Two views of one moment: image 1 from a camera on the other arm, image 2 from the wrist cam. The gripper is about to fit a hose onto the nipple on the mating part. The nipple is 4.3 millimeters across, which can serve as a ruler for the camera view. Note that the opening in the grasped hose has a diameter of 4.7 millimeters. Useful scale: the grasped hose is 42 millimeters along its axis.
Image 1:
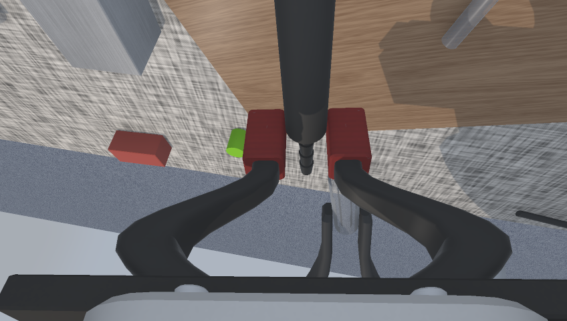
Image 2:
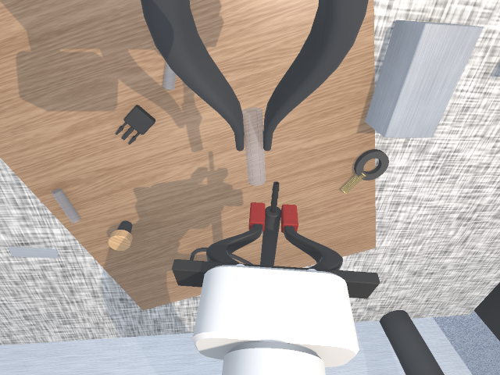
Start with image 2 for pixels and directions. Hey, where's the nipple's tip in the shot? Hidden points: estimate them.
(276, 183)
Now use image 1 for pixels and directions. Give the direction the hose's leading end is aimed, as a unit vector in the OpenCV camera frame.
[-0.16, -0.49, -0.86]
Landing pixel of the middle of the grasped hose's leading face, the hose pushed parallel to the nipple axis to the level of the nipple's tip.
(344, 174)
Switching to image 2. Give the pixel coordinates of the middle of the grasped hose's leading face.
(256, 181)
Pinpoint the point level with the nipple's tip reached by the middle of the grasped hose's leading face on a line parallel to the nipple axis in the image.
(256, 183)
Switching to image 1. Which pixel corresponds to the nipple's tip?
(306, 170)
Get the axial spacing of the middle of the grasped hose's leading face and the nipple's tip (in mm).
2 mm
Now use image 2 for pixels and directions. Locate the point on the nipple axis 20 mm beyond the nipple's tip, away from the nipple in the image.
(279, 153)
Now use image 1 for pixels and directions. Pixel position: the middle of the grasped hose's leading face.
(343, 176)
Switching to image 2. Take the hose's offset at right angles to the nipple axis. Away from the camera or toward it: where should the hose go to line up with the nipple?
Away from it
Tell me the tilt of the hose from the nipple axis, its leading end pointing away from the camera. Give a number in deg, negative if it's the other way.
-2
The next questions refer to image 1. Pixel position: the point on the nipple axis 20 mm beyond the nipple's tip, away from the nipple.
(306, 198)
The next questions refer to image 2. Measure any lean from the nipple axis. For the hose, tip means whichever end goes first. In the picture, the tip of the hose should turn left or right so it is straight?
left
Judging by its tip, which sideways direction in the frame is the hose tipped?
Right
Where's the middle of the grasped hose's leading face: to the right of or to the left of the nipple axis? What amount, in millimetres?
Left, 11 mm
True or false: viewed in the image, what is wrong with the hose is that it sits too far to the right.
False
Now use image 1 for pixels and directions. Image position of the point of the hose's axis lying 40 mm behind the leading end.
(346, 221)
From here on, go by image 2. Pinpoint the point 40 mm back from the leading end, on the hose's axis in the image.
(252, 115)
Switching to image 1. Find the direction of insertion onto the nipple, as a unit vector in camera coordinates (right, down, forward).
[-0.06, -0.52, -0.85]
